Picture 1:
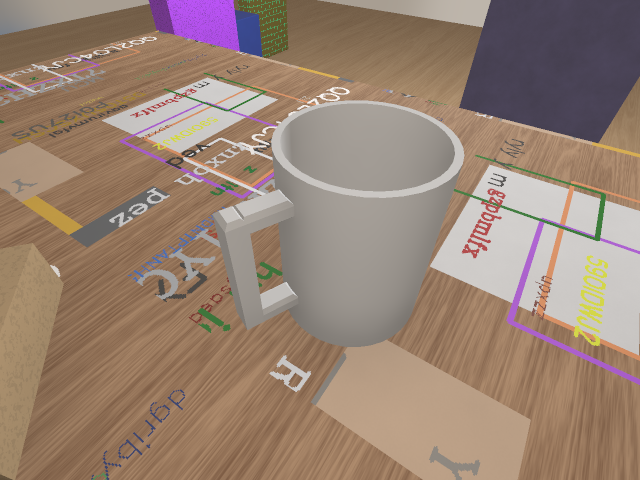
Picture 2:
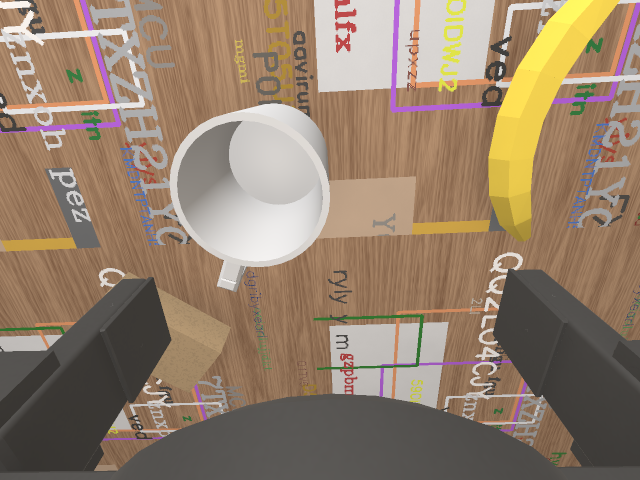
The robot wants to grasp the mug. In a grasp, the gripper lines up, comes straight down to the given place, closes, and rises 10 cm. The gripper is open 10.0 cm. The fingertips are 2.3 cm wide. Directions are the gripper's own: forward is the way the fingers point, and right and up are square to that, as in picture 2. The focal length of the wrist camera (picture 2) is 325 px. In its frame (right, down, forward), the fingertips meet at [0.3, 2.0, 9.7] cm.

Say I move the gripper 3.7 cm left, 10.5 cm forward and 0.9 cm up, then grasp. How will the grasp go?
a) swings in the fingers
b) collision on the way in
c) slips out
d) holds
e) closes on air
d

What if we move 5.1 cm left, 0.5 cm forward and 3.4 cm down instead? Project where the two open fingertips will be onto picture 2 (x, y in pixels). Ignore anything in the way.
[51, 380] and [327, 376]

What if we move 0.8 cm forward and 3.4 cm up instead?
[148, 193] and [509, 183]
